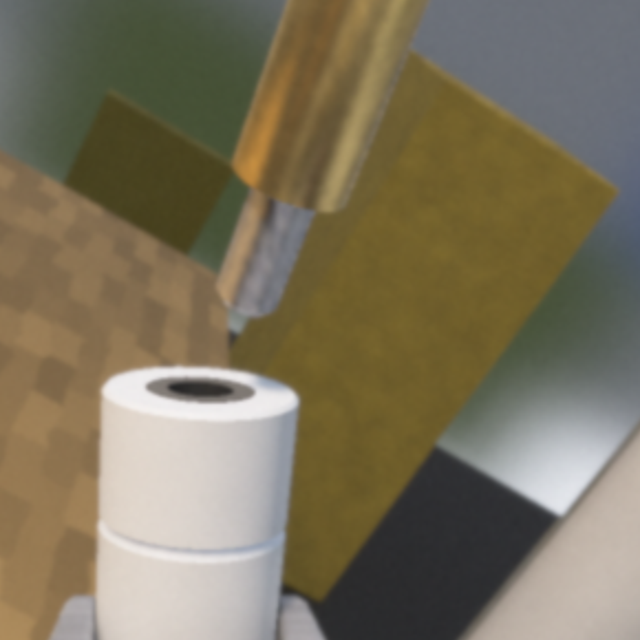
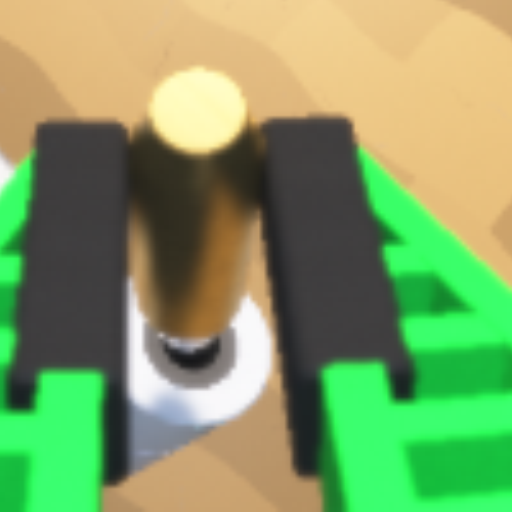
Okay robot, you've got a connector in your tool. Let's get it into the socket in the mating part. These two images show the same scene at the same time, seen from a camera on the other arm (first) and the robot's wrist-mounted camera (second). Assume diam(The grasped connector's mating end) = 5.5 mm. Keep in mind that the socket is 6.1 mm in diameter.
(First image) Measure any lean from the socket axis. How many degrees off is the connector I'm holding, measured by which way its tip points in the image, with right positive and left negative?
-15°

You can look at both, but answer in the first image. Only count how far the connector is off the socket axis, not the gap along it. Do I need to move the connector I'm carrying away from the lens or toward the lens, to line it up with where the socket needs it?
I need to move it away from the lens.

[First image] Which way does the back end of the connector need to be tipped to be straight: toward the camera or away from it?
The back end needs to be tipped away from the camera.

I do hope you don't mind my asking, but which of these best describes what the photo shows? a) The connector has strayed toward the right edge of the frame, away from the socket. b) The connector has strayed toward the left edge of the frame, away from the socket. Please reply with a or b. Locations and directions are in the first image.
a

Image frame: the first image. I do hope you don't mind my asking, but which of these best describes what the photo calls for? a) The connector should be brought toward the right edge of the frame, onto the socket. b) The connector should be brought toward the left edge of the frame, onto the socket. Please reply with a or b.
b
